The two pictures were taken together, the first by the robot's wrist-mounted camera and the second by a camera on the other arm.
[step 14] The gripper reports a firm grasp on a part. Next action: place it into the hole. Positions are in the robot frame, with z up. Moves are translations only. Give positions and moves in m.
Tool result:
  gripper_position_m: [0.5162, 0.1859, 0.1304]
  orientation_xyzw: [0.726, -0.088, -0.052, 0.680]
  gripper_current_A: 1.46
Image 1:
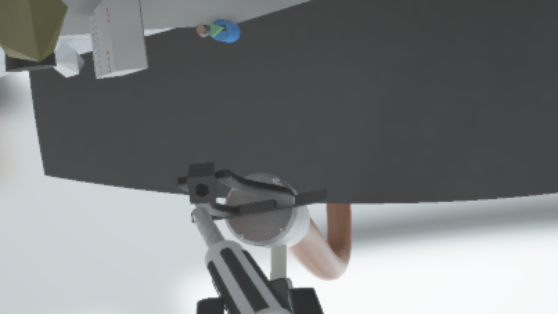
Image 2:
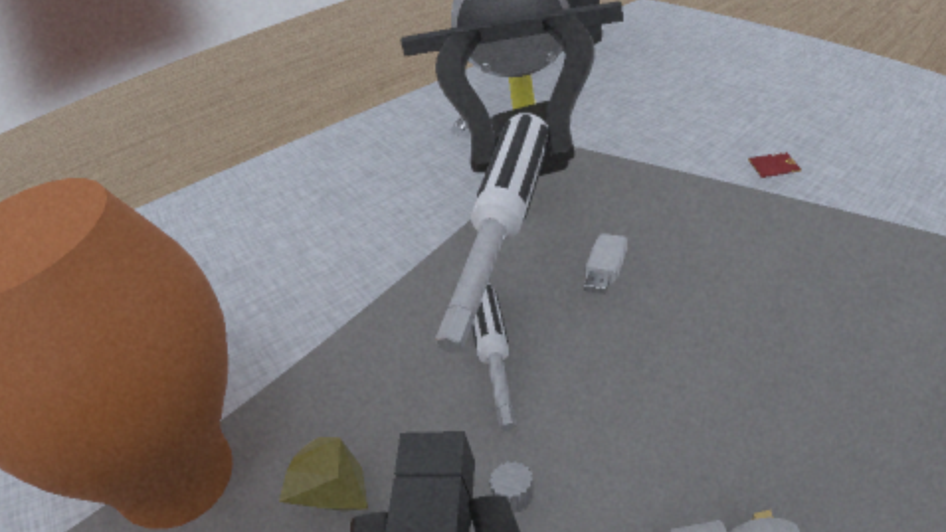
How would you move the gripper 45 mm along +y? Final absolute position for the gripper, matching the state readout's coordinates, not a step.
[0.5162, 0.2309, 0.1304]
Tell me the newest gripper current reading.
1.46 A
